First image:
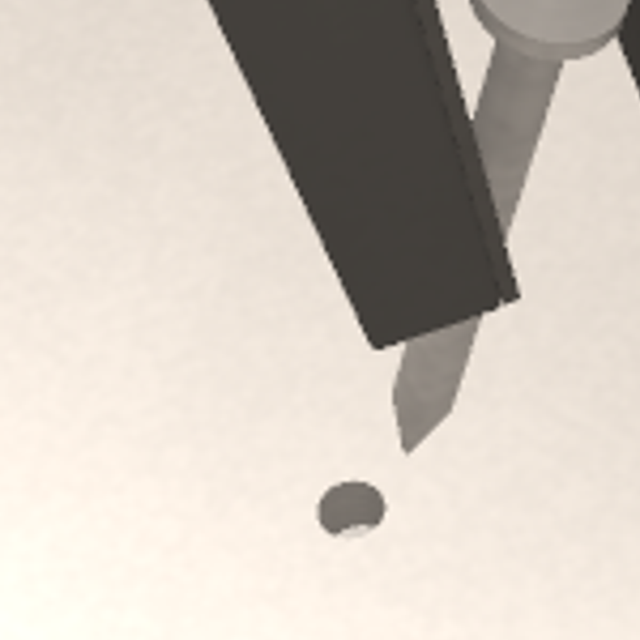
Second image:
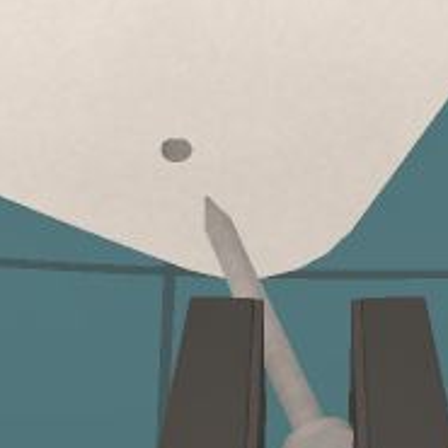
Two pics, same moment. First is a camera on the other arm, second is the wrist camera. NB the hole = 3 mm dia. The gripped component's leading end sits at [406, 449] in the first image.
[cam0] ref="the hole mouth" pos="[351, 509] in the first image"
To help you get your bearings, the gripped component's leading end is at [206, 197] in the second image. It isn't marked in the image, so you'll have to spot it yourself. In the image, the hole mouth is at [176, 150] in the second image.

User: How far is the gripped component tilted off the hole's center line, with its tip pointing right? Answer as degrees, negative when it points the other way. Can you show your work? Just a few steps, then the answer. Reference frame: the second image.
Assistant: Tip at [206, 197]
20 mm back along its center line: [275, 351]
If it were straight, that would be at [212, 348]
The difference has a component of 63.0 px right
At about 12.24 px/mm, that's 63.0 / 12.24 = 5.1 mm
Its tail end leans asin(5.1 / 20) = 15° that way, so its tip points left
Answer: -15
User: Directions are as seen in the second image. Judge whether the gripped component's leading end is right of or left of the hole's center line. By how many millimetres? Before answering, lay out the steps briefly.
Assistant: Tip at [206, 197], hole at [176, 150]
Gap along the axis ≈ 5.6 mm
Pushed straight in, it lands at [205, 161]
Its miss has a component of 28.4 px right
Scale that way ≈ 10.36 px/mm
Offset = 28.4 / 10.36 = 2.7 mm
Answer: Right, 2.7 mm
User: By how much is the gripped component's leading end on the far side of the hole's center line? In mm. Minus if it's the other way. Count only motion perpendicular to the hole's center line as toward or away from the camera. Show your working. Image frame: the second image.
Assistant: The second image: tip at [206, 197], hole at [176, 150]
The first image: tip at [406, 449], hole at [351, 509]
Let g be the gap along the axis, d the offset away from the second image's camera, and s the offset to the right in the second image
s ≈ 2.7 mm
In the second image it looks 4.5 mm out along the axis: 0.6 g + 0.8 d - 0.01 s = 4.5
In the first image it looks 2.0 mm out along the axis: 0.56 g - 0.83 d + 0.06 s = 2.0
Solving: g = 5.5 mm, d = 1.5 mm
Answer: 1.5
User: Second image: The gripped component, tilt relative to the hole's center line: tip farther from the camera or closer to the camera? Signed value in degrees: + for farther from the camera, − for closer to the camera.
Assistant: -4
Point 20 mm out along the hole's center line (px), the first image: [294, 235]
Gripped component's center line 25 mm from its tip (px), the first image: [519, 83]
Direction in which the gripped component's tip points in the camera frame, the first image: [-0.19, 0.50, 0.84]
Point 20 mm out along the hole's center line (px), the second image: [177, 289]
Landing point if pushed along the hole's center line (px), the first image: [419, 521]
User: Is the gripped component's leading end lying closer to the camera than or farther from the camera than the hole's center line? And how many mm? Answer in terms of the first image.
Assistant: Closer, 1.3 mm
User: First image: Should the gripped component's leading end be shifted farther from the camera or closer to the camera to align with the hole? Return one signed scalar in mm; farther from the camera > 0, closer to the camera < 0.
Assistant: 1.3
